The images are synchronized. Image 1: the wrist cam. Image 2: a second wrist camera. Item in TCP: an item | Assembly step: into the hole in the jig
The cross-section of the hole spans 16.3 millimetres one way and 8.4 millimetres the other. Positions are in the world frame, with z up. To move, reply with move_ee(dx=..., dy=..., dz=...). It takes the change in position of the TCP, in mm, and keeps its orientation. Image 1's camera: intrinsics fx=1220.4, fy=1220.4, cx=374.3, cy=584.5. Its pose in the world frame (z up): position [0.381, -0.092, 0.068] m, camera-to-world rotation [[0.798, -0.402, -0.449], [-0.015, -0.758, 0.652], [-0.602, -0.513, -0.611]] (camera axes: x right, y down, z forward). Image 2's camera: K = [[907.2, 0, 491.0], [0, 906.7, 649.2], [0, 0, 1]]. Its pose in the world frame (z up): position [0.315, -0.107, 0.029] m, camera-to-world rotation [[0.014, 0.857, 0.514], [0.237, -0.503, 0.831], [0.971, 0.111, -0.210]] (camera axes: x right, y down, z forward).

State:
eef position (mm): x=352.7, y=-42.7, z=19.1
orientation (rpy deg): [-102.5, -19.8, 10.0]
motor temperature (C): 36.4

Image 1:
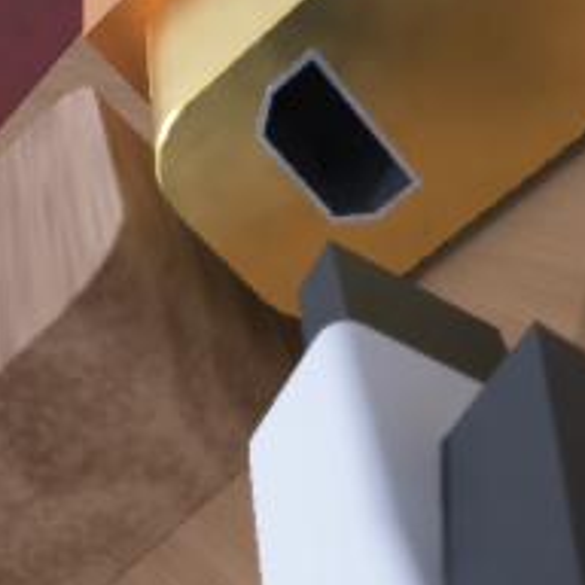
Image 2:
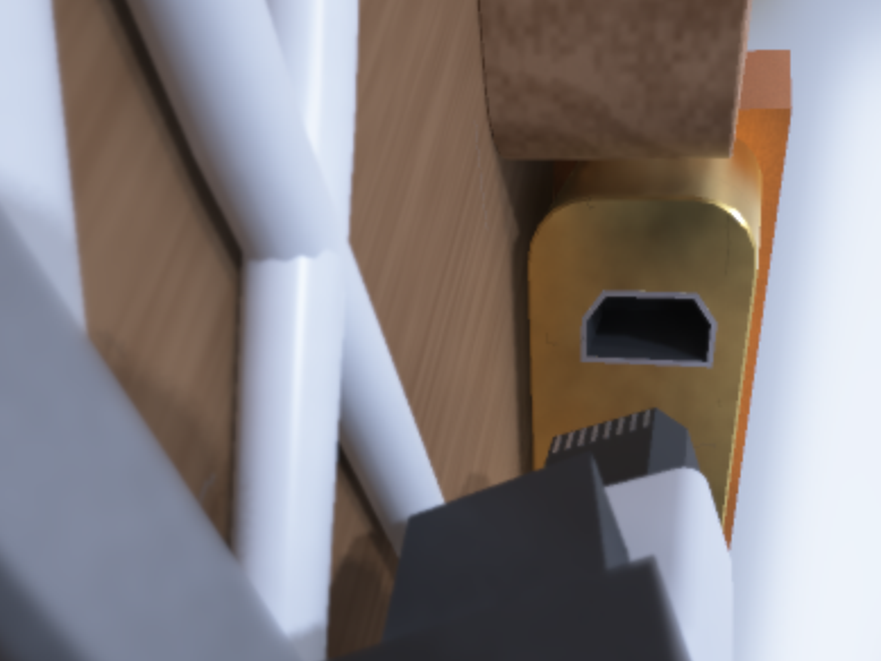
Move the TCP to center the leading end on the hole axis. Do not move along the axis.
move_ee(dx=0.0, dy=0.0, dz=-0.1)
